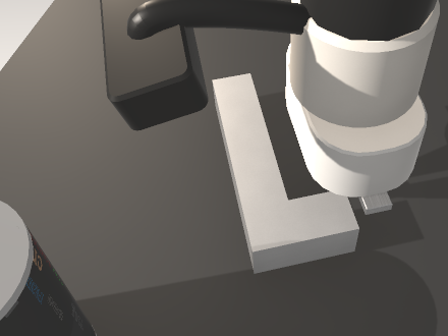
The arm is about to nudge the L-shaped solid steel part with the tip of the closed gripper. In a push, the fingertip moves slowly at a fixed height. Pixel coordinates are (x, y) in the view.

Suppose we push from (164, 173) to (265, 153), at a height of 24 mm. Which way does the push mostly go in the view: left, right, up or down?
right

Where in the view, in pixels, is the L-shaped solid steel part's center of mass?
(265, 176)

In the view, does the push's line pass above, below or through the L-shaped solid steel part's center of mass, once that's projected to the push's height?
Above it

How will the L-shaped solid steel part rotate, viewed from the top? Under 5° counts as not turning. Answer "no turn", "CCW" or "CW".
CW
